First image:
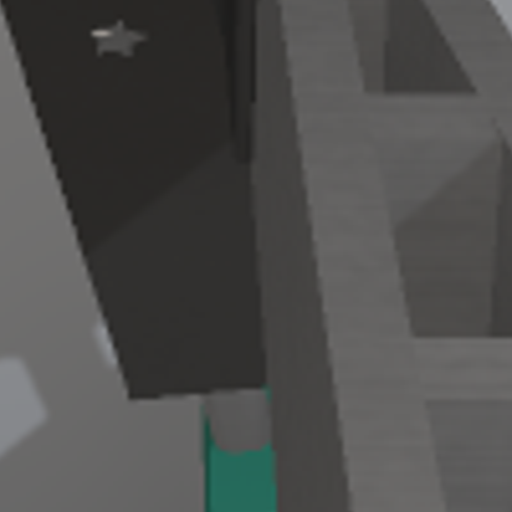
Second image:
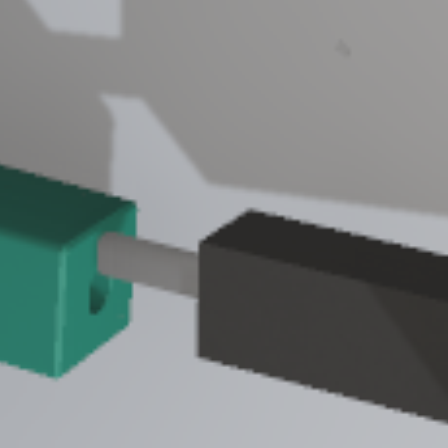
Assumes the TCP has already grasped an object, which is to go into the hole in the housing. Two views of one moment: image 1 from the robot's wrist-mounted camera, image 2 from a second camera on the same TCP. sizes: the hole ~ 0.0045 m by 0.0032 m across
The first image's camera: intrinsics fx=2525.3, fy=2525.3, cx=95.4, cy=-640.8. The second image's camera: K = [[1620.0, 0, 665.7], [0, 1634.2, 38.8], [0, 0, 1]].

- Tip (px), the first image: (243, 432)
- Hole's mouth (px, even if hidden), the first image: (303, 430)
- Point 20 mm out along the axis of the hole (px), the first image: (279, 232)
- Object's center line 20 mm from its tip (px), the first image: (193, 253)
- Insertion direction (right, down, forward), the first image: [0.12, 0.82, 0.57]
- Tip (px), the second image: (105, 252)
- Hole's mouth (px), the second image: (100, 289)
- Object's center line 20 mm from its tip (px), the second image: (311, 304)
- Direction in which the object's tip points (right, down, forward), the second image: [-0.95, -0.18, 0.26]
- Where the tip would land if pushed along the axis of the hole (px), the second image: (101, 251)
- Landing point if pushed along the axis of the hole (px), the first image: (244, 436)
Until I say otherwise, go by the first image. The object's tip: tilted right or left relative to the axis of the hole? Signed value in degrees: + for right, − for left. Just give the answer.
4
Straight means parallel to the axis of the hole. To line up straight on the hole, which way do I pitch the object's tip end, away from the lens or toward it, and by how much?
Toward the lens, 3°
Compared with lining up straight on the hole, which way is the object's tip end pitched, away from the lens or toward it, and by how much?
Away from the lens, 3°
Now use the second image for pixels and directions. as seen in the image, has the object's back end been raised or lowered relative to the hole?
it's been raised.
